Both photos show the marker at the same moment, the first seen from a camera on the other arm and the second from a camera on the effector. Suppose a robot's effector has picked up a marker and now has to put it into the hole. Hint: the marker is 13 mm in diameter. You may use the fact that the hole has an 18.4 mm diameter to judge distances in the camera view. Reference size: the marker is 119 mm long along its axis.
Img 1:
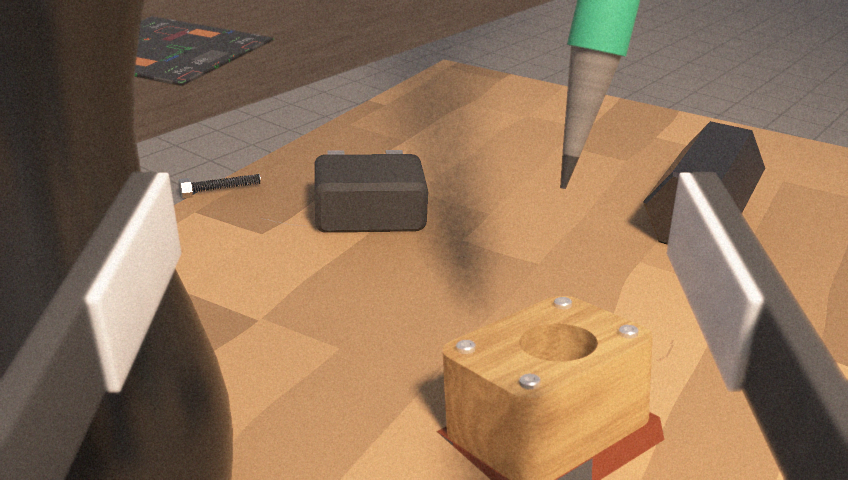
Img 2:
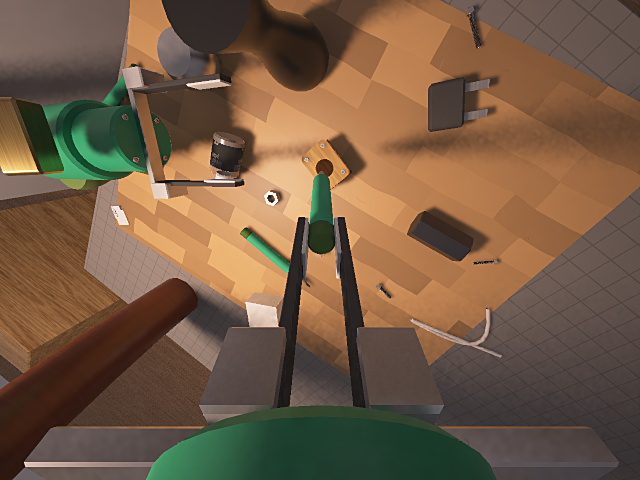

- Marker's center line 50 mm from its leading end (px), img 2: (321, 191)
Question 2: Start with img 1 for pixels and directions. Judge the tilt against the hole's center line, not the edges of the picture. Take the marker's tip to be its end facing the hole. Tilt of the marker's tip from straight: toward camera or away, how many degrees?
Toward, 12°
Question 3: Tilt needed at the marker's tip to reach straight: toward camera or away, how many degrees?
Away, 12°
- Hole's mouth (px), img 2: (324, 168)
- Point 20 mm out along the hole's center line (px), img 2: (321, 168)
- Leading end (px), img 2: (321, 170)
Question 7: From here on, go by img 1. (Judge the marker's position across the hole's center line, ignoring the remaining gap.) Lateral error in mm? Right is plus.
1.1 mm
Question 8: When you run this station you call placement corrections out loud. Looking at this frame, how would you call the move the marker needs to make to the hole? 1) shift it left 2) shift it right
1
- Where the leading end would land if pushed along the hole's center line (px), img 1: (562, 335)
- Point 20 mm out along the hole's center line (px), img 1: (558, 264)
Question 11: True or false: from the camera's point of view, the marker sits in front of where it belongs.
False
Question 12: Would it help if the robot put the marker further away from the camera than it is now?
No
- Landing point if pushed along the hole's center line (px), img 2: (327, 169)
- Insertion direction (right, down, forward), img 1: [0.06, 0.92, 0.38]
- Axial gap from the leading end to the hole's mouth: 37.0 mm
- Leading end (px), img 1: (562, 188)
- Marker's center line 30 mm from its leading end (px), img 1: (595, 54)
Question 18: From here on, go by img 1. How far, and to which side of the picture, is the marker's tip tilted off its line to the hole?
13° to the left
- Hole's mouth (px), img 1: (558, 341)
